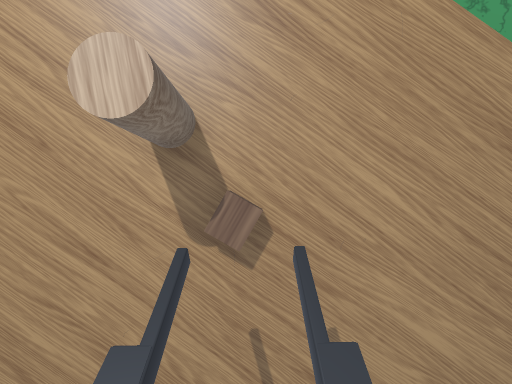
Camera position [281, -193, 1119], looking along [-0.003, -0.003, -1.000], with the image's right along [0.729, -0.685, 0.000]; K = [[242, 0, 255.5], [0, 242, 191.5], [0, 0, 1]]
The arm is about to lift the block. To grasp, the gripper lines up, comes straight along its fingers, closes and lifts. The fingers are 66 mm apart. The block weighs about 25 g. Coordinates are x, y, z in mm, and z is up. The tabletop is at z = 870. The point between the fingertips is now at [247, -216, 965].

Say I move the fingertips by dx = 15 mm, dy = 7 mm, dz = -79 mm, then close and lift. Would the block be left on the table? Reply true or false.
true

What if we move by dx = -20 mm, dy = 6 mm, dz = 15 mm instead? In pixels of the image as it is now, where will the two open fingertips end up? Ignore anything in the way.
[149, 278] and [264, 276]

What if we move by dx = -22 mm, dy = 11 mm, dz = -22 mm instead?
[165, 257] and [256, 256]

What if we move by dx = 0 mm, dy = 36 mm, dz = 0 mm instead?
[149, 213] and [253, 211]

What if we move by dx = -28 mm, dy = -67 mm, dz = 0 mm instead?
[228, 361] and [332, 359]

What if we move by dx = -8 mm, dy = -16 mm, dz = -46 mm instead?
[210, 260] and [290, 259]

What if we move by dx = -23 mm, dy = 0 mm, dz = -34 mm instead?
[180, 263] and [265, 262]

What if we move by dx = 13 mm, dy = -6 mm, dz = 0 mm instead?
[210, 247] and [314, 246]

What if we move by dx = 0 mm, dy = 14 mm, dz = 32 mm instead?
[152, 252] and [284, 250]
